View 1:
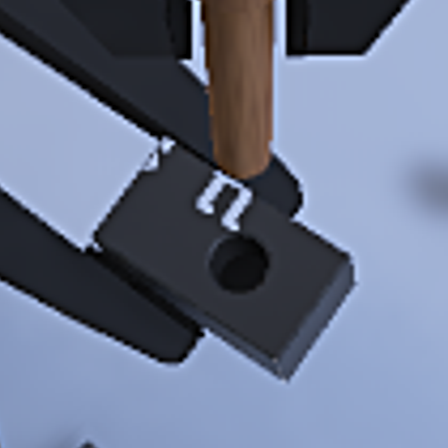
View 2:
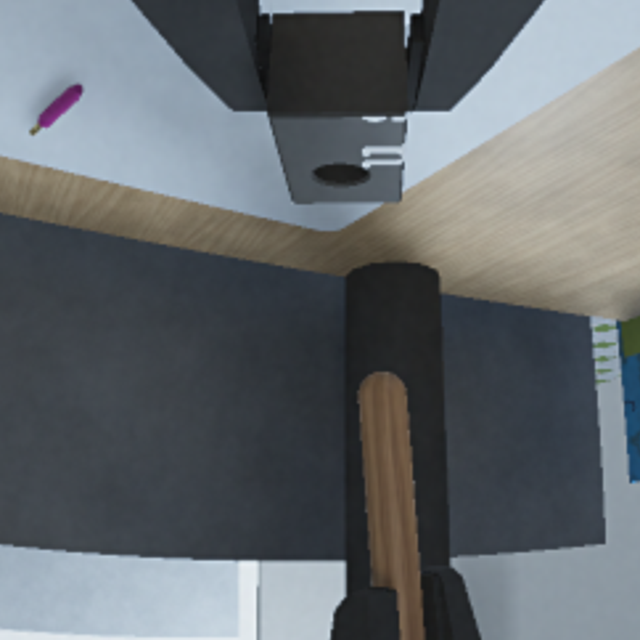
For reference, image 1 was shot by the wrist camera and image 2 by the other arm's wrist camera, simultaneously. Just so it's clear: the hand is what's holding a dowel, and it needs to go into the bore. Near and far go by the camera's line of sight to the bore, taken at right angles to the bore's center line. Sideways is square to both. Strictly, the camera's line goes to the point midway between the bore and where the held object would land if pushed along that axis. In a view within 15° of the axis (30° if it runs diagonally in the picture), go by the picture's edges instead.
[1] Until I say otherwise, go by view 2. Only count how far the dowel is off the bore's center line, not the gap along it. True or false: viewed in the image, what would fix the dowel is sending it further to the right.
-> False

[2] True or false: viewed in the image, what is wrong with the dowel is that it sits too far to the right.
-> True

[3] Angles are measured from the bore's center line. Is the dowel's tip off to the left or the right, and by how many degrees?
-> The left, 4°

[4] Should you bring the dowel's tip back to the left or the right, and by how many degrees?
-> The right, 4°

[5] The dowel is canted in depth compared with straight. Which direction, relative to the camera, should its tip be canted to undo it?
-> Away from the camera

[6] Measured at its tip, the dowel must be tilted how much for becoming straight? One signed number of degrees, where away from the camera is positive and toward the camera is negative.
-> +4°

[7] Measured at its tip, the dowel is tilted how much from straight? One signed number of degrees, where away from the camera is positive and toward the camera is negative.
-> -4°
